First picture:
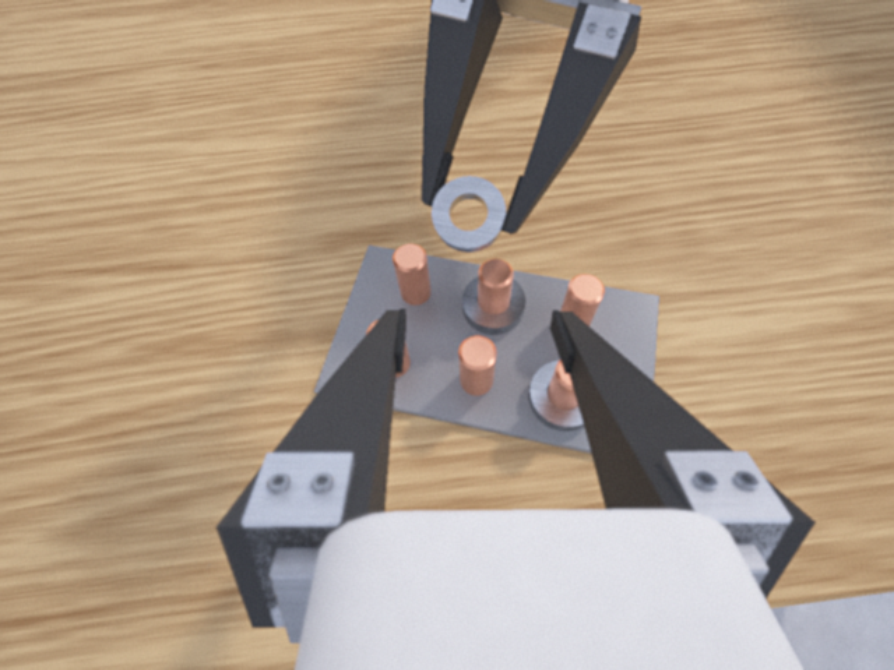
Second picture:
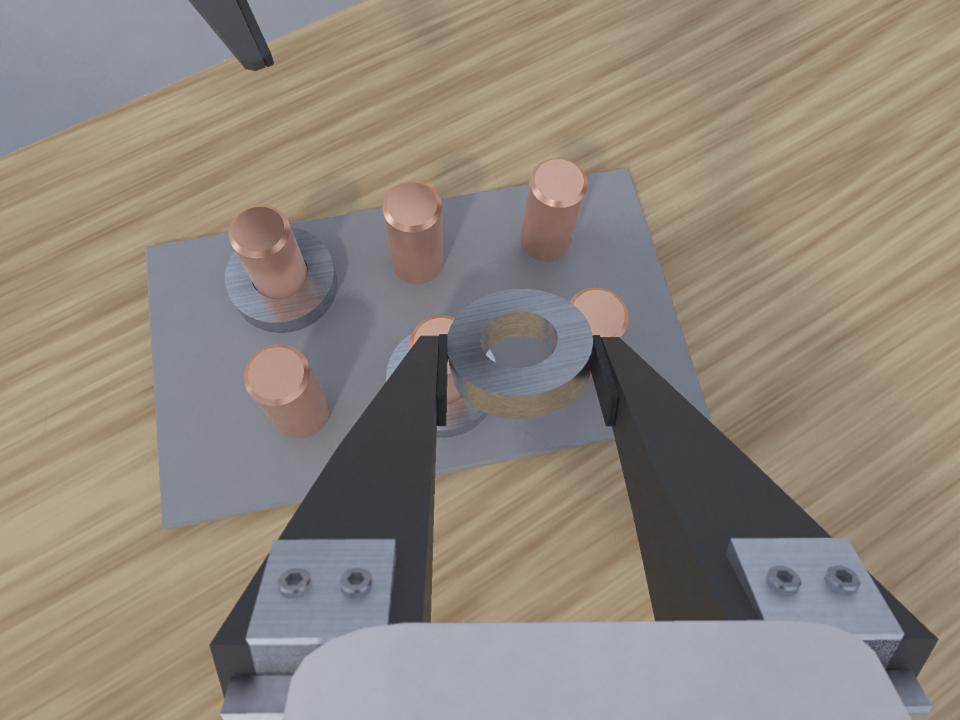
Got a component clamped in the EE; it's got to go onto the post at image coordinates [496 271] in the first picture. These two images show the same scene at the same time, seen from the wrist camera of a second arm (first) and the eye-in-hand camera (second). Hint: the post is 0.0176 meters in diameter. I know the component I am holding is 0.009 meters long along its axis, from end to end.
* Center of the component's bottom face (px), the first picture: (469, 217)
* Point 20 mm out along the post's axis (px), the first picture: (497, 247)
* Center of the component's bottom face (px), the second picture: (520, 363)
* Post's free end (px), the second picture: (440, 342)
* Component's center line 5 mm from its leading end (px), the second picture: (519, 349)
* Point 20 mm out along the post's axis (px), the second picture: (439, 312)
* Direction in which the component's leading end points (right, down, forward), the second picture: [0.07, 0.66, 0.74]
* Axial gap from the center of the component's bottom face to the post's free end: 17.8 mm
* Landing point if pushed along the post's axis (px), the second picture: (514, 386)
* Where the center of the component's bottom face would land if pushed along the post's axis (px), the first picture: (469, 239)
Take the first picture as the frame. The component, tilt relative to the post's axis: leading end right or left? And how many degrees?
Right, 2°
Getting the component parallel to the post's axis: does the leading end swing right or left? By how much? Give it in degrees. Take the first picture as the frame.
Left, 2°
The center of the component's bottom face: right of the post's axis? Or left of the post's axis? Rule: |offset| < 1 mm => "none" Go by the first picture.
Left
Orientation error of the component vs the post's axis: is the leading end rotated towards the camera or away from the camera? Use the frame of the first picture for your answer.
Away
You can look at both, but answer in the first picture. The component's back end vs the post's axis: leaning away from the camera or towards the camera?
Towards
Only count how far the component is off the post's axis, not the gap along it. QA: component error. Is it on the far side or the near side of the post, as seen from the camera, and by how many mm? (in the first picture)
Far side, 18.9 mm
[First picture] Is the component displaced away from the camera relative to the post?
Yes
